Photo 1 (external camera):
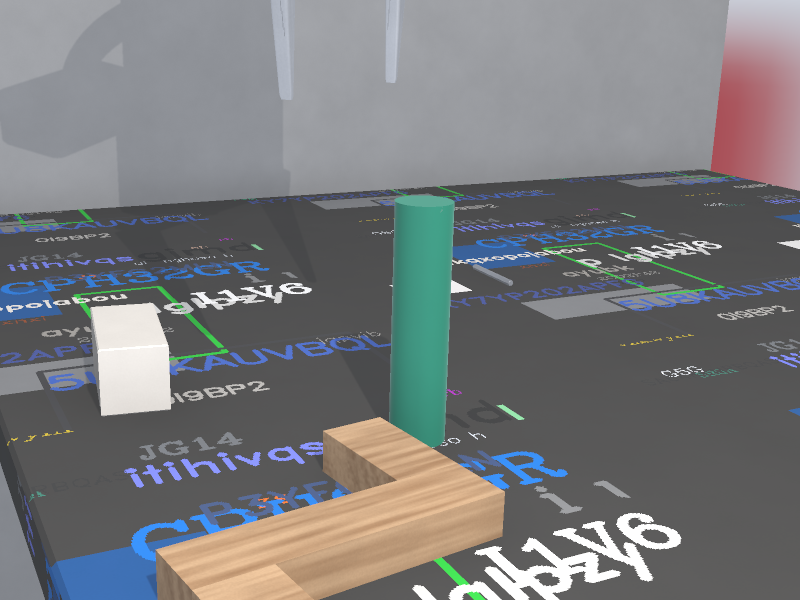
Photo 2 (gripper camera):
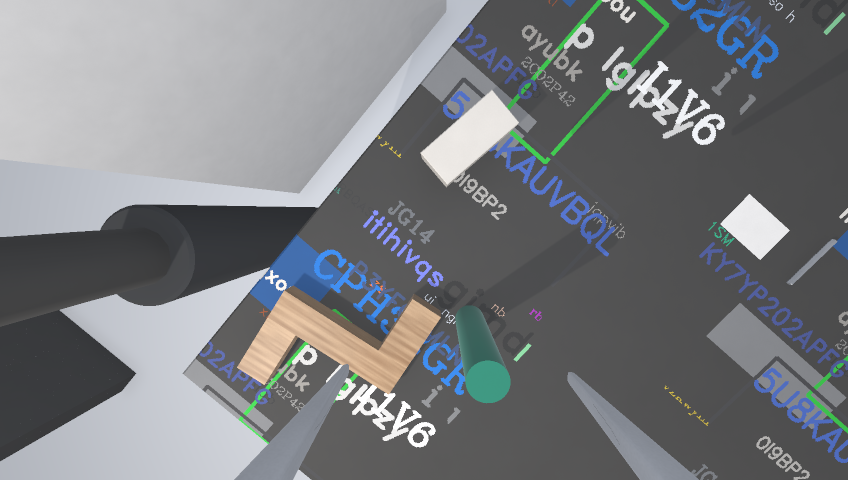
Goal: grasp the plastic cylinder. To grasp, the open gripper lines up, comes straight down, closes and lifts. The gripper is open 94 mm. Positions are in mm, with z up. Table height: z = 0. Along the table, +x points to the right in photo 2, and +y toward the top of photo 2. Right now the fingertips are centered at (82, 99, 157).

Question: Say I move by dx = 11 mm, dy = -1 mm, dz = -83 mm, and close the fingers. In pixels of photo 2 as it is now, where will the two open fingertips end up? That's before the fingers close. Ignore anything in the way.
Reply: (397, 313) and (536, 317)

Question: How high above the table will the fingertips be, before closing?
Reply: 74 mm

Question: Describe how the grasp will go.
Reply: The fingers miss it, and close on air.
